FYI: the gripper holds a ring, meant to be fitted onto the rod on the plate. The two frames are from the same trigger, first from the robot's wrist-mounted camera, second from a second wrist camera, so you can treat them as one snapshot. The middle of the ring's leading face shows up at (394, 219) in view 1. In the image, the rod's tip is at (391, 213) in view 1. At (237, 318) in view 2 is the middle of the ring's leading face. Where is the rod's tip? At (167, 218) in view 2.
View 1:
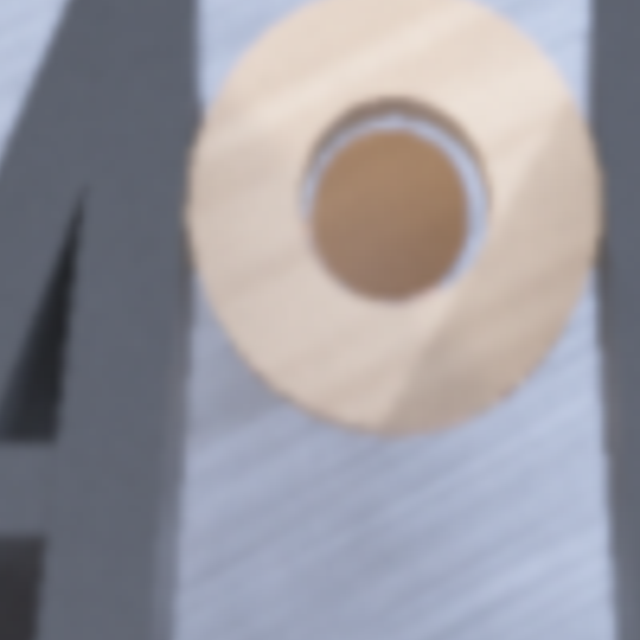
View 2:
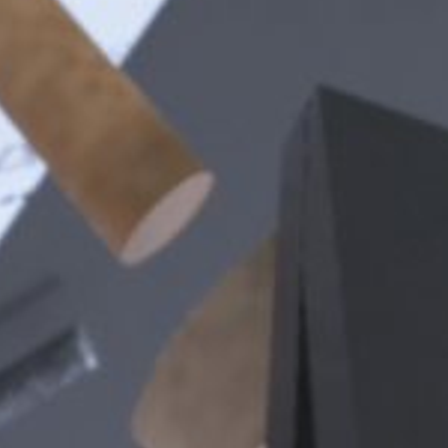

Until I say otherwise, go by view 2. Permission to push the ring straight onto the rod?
No. Tilt the ring's back end 2° left and 2° farther from the camera, pivoting on its leading end. Shift the ring 0.8 mm farther from the camera. Then push it straight on.

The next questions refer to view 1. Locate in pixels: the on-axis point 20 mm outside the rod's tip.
(425, 146)

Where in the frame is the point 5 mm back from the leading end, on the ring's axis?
(394, 204)

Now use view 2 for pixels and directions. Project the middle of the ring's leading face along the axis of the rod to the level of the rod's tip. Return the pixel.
(158, 221)

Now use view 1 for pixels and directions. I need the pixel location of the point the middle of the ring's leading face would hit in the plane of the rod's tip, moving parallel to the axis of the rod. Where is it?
(384, 238)
